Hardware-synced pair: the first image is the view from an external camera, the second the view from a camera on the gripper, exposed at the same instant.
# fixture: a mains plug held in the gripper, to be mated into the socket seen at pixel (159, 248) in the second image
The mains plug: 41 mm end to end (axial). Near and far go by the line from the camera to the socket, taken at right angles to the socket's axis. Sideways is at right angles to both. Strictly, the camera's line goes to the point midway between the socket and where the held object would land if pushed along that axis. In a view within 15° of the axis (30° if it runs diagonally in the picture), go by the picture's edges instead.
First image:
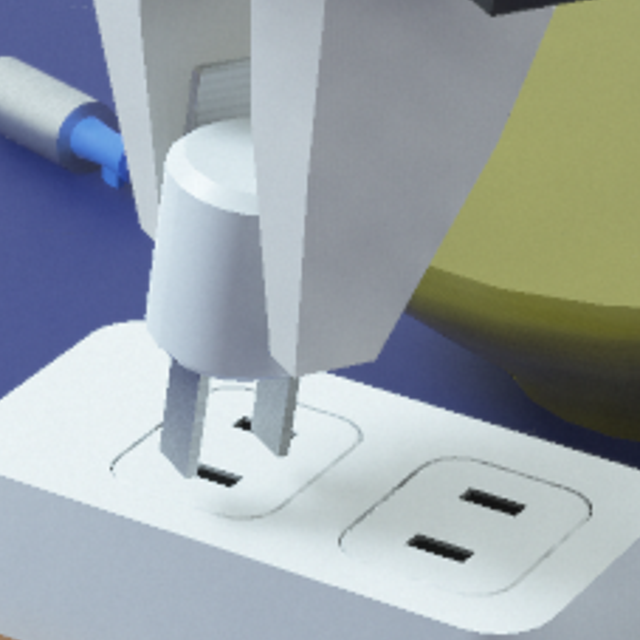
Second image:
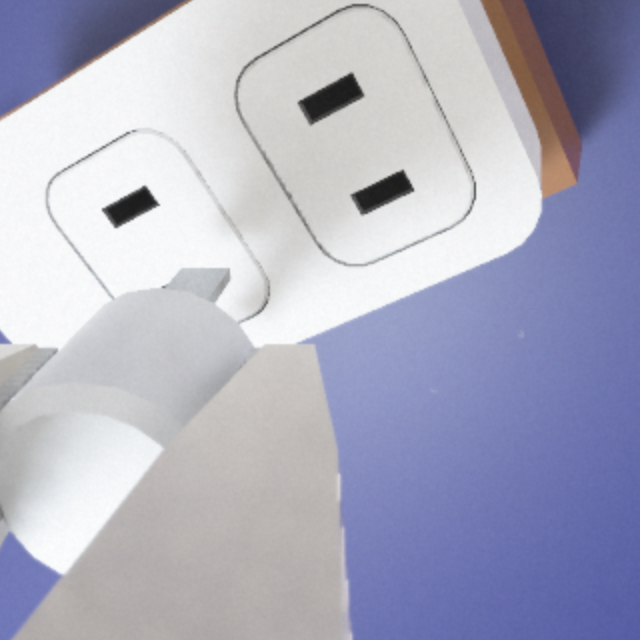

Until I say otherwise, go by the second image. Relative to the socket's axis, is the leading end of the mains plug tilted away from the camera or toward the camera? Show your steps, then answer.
If it were straight, the mains plug would be seen about 35° from end-on
It's seen about 29° from end-on
Its back end leans 35 - 29 = 6° toward the camera, so its leading end points away from the camera
Final answer: away
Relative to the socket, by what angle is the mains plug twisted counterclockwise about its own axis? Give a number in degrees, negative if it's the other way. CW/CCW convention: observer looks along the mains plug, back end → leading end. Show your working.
Across its leading end, its midline runs from [190, 317] to [237, 317]
Matched to the socket, that would run from [194, 327] to [233, 307]
So it's rolled about 27° clockwise
Final answer: -27
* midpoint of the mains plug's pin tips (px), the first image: [223, 455]
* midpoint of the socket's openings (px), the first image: [237, 451]
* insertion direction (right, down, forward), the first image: [-0.03, 0.84, 0.53]
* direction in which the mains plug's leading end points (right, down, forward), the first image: [-0.14, 0.81, 0.57]
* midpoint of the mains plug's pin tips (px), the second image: [213, 317]
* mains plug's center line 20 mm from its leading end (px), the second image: [167, 390]
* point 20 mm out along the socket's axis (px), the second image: [88, 315]
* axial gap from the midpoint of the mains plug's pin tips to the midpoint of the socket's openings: 5.7 mm
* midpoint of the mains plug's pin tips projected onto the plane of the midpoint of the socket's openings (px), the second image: [227, 298]
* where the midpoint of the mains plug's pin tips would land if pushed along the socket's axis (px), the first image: [222, 497]
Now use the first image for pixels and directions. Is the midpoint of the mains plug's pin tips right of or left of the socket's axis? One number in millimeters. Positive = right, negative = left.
-1.7
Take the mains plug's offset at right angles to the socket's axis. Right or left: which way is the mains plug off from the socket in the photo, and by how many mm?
Left, 1.7 mm
